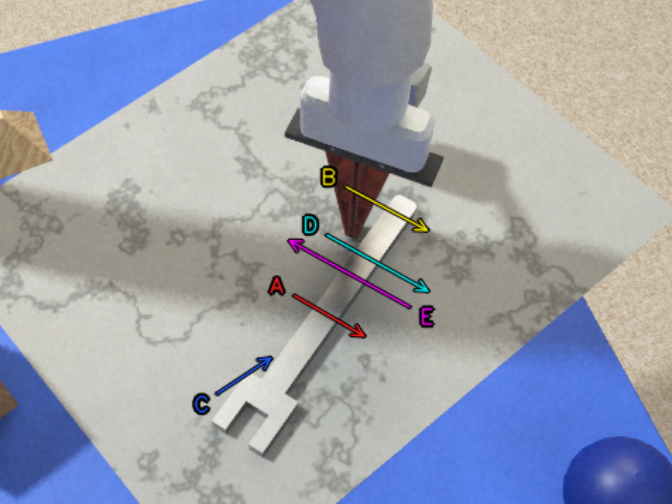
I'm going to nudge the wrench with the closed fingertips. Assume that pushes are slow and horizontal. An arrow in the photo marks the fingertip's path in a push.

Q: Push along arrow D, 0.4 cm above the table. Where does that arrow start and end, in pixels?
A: From [326, 234] to [427, 290]

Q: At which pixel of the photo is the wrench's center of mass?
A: [319, 325]

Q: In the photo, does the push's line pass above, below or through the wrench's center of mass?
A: Above it

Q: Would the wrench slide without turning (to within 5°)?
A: No.
